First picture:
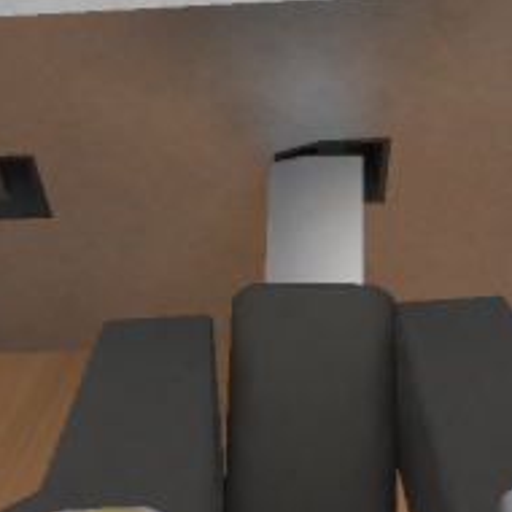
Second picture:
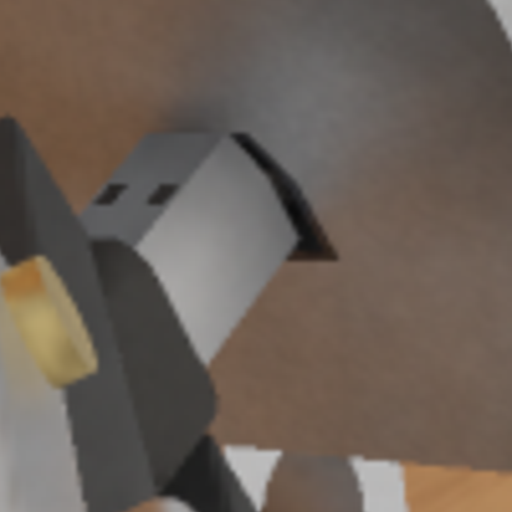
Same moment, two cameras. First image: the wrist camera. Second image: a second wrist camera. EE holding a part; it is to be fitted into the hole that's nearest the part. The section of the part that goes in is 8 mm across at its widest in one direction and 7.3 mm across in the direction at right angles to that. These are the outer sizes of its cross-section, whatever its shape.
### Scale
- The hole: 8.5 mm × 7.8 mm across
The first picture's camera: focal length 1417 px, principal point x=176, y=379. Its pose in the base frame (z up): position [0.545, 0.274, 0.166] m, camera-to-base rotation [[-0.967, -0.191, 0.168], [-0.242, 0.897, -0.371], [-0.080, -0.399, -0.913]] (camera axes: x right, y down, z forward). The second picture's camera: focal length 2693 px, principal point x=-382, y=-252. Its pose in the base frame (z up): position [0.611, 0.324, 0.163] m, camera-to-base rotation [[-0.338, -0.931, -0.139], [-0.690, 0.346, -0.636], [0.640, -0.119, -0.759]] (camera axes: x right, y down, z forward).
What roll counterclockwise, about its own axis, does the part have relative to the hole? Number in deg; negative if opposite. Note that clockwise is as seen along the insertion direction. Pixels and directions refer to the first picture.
0.0
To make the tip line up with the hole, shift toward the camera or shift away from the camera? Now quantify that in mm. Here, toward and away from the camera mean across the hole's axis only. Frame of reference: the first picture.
Toward, 0.3 mm
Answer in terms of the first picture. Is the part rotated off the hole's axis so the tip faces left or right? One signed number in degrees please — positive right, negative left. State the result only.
3.3
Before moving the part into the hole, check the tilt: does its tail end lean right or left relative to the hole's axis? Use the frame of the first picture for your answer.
Left
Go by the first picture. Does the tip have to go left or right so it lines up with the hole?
Right
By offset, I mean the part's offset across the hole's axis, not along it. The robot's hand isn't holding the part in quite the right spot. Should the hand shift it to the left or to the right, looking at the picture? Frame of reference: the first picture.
It should shift it to the right.
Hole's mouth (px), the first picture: x=330, y=173
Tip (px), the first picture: x=315, y=180
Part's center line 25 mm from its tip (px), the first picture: x=310, y=472
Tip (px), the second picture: x=214, y=183
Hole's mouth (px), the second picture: x=232, y=196
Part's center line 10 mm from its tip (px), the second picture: x=125, y=298
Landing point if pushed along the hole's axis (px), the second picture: x=217, y=179
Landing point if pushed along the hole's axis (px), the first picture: x=315, y=176
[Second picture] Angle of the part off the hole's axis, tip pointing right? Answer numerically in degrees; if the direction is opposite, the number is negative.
2.5
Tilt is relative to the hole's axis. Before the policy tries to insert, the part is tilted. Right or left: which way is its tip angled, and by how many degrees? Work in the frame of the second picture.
Right, 2.5 degrees
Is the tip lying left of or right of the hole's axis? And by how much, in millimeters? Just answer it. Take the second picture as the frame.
Left, 1.2 mm
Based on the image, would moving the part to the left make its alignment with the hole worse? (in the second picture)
Yes
